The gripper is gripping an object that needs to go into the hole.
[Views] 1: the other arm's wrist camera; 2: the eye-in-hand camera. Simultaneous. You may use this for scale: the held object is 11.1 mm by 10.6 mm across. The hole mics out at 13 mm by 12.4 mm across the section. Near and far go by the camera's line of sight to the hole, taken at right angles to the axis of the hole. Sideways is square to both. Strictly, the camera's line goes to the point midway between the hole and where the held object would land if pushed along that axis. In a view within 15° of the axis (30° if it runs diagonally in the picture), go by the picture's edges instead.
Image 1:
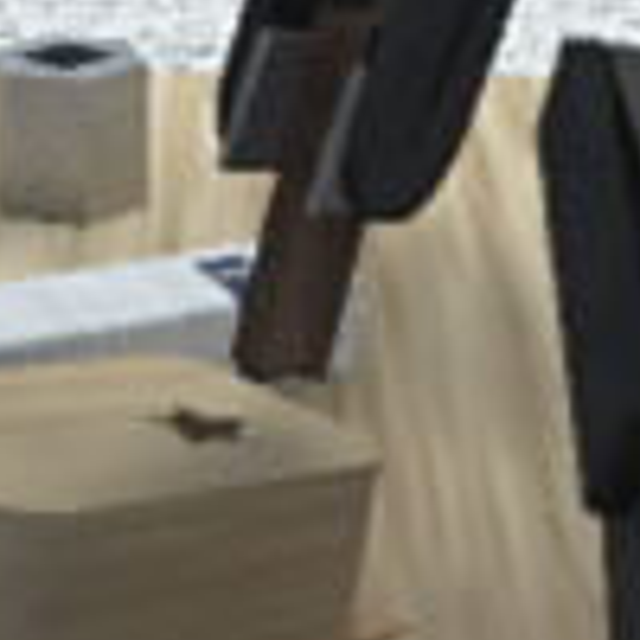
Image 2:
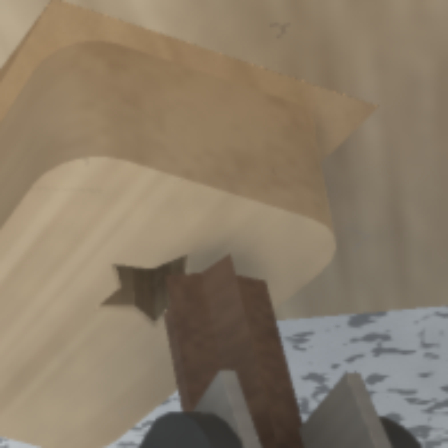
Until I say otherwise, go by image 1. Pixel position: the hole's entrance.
[203, 425]
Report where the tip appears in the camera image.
[274, 366]
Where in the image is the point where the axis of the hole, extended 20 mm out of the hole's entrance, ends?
[233, 248]
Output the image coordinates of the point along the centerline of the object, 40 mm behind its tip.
[364, 20]
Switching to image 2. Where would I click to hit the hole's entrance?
[153, 291]
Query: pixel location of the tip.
[209, 289]
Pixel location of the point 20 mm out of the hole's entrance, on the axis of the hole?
[162, 425]
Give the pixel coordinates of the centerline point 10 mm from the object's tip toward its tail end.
[224, 358]
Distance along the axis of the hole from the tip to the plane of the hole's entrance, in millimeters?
6 mm
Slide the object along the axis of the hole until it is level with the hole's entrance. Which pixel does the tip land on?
[204, 247]
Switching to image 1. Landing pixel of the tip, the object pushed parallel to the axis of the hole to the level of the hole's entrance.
[265, 420]
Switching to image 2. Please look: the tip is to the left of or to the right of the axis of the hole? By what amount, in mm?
Right, 6 mm
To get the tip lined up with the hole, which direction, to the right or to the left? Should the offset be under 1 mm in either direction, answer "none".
Left
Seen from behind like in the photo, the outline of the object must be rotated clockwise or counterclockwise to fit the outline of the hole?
clockwise
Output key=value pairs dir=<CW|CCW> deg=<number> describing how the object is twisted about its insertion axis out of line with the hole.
dir=CCW deg=14
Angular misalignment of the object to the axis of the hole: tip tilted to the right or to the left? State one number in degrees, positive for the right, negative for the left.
-5
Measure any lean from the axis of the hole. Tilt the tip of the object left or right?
Right
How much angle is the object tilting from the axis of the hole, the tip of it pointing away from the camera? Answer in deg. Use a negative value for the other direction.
0
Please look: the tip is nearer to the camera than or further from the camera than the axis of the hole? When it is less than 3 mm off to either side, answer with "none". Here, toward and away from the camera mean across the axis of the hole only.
Nearer
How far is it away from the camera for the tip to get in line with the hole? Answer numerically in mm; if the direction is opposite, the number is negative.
6
